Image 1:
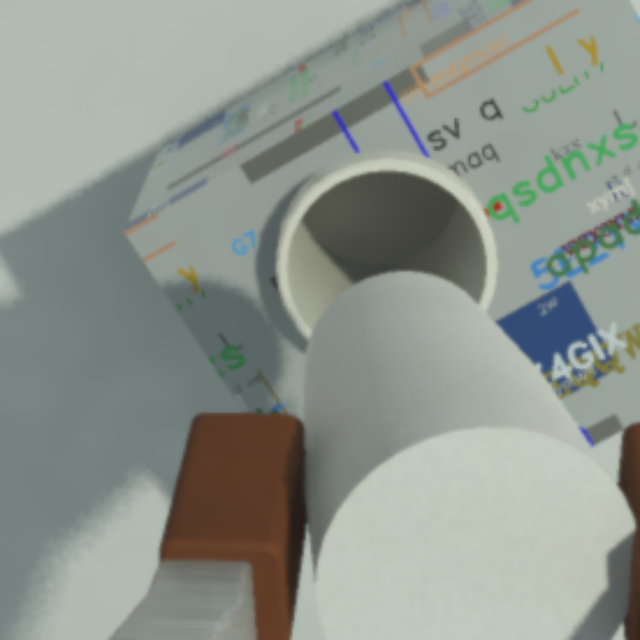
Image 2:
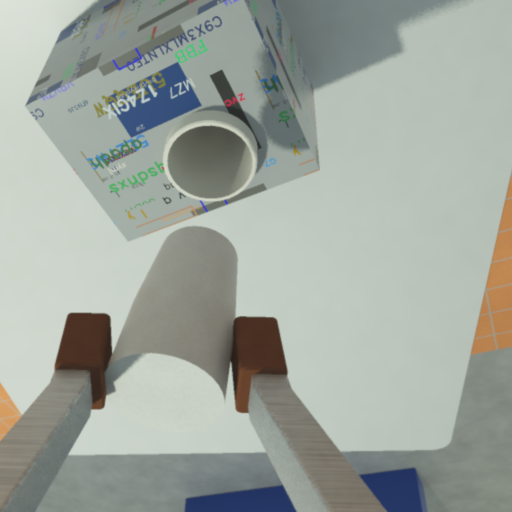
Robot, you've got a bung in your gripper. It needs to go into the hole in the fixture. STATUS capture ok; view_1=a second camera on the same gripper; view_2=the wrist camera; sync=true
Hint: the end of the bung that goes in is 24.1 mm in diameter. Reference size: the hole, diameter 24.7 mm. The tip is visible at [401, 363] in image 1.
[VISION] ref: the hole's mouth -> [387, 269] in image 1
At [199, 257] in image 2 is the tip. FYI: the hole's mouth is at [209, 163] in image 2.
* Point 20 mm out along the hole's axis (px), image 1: [393, 319]
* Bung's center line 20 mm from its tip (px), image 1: [431, 445]
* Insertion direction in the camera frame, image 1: [-0.08, -0.40, 0.92]
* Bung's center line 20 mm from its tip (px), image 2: [184, 312]
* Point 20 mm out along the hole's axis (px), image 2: [204, 207]
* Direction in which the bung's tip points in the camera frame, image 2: [0.20, -0.72, 0.67]
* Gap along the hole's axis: 38.5 mm
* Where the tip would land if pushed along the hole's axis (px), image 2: [209, 168]
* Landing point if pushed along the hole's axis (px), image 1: [387, 258]
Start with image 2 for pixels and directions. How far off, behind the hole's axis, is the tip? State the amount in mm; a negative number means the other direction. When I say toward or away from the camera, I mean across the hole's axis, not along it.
+1.4
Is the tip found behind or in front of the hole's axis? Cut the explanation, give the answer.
Behind
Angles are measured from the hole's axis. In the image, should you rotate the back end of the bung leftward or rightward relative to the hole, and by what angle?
Rightward, 6°
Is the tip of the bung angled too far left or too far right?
Too far right
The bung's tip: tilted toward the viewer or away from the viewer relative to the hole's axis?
Away
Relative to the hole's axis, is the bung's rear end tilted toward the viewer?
Yes
